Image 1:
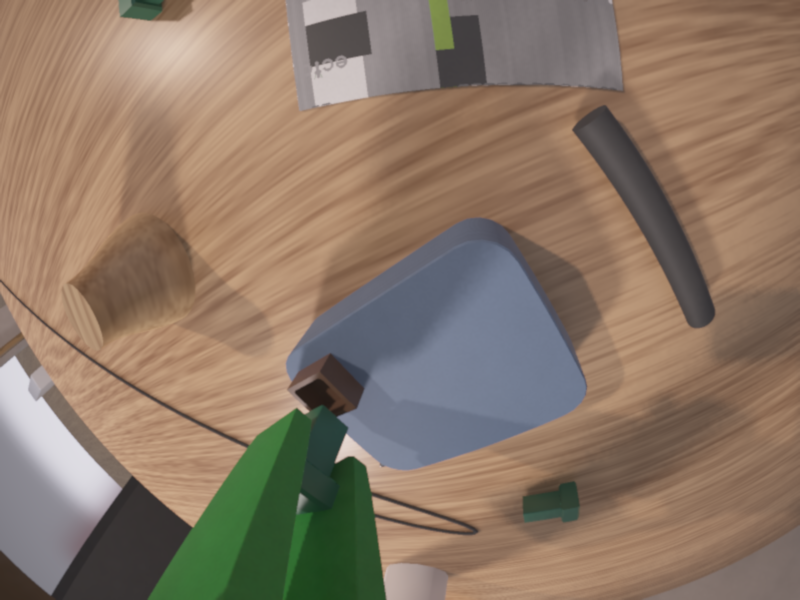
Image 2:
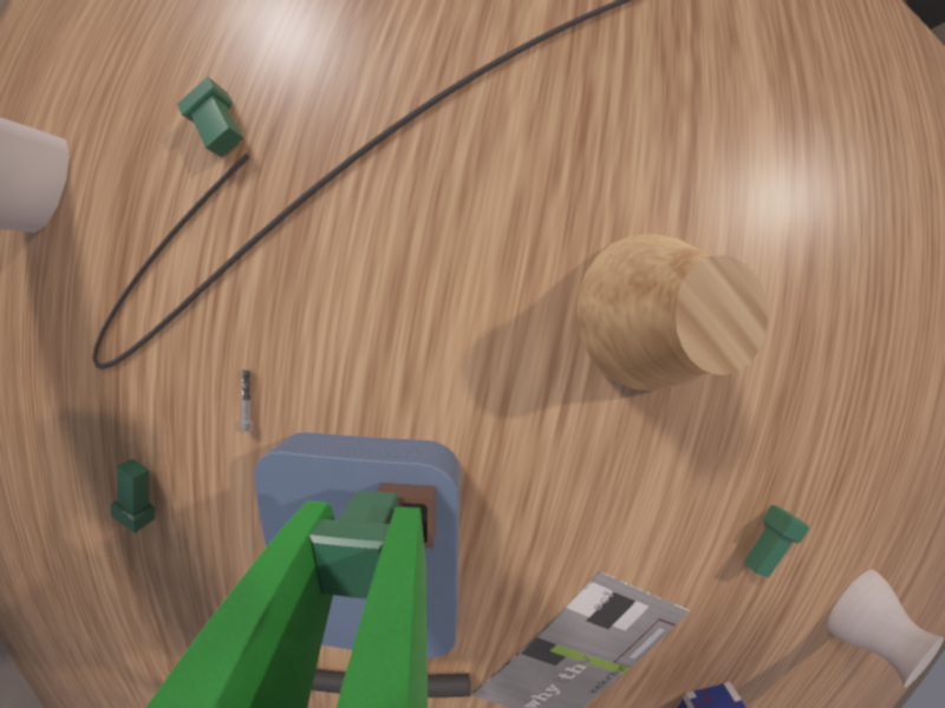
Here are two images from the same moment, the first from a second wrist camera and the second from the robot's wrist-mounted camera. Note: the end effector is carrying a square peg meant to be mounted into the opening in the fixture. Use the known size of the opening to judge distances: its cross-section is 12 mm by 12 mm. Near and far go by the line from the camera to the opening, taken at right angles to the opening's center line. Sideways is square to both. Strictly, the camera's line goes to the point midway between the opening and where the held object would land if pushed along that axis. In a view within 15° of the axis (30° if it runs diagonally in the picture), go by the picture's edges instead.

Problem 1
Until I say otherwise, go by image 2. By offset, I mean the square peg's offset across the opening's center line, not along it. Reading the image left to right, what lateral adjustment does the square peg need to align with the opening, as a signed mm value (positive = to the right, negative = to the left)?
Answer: +7.3 mm
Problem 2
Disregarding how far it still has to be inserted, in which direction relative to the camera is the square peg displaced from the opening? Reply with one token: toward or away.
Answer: toward
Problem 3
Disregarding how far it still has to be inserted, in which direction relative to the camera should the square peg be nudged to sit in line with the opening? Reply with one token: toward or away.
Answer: away
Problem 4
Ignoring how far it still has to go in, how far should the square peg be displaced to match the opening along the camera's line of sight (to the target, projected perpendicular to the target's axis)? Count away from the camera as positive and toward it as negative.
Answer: +1.6 mm
